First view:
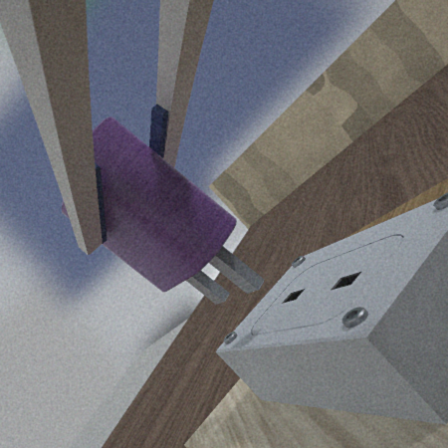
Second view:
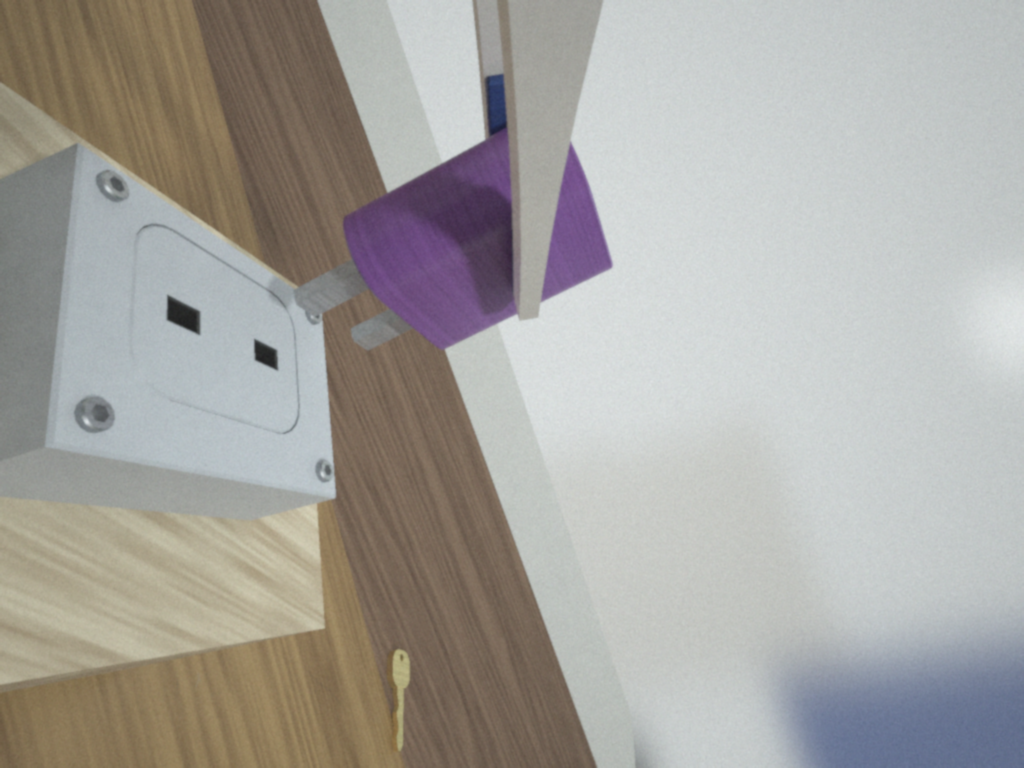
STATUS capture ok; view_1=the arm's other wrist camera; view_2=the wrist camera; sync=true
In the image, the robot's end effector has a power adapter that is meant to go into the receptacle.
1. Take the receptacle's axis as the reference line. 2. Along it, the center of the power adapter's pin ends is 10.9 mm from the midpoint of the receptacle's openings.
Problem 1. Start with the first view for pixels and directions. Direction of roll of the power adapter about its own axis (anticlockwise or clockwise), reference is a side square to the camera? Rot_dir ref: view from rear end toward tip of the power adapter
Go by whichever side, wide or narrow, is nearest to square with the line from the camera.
Anticlockwise
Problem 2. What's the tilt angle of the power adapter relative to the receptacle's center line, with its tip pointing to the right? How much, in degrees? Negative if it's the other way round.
7
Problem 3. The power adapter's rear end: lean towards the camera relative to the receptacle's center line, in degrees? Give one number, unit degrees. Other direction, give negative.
5
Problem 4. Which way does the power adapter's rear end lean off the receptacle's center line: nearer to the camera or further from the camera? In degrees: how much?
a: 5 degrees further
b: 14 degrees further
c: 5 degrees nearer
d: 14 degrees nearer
c
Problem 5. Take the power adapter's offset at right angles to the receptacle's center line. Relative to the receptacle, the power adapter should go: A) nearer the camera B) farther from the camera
A
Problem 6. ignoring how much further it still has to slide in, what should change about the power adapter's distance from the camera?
make it closer
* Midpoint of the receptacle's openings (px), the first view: (316, 289)
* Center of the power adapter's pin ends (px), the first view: (238, 294)
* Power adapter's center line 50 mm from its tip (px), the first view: (120, 199)
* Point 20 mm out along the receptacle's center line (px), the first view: (270, 238)
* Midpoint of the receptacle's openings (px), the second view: (228, 337)
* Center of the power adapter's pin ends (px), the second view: (332, 323)
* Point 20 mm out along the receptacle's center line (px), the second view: (314, 307)
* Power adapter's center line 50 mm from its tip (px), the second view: (523, 226)
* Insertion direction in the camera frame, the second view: [-0.94, 0.27, 0.22]
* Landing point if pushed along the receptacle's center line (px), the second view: (292, 337)
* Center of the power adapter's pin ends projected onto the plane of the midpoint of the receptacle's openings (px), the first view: (260, 317)
